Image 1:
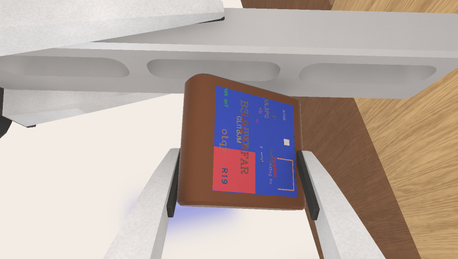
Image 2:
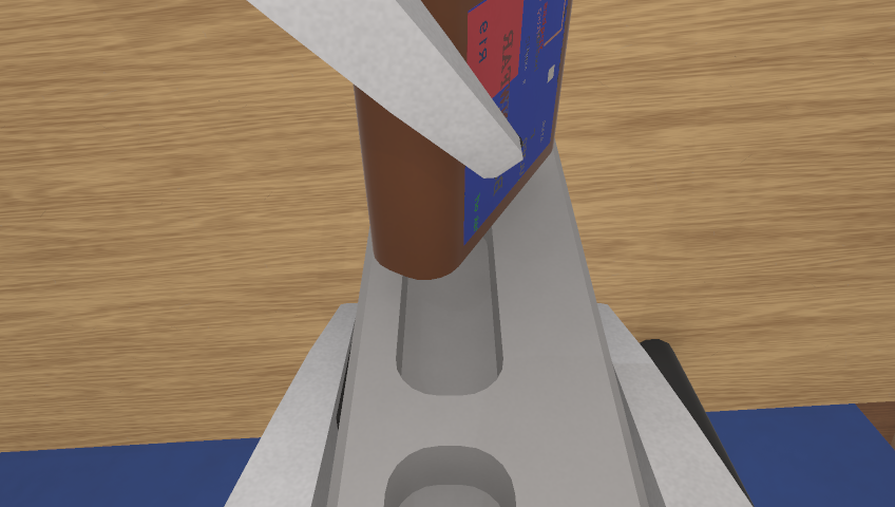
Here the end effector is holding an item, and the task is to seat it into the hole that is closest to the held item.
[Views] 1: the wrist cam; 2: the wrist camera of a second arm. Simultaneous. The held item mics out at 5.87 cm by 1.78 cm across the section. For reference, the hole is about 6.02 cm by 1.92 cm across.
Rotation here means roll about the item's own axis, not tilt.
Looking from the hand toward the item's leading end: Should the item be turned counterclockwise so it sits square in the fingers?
yes

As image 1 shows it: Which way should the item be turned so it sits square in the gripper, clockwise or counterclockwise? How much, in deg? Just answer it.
counterclockwise, 30°

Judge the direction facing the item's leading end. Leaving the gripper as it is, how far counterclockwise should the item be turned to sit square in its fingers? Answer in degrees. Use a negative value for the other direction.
-30

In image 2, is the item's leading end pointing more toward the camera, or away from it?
away
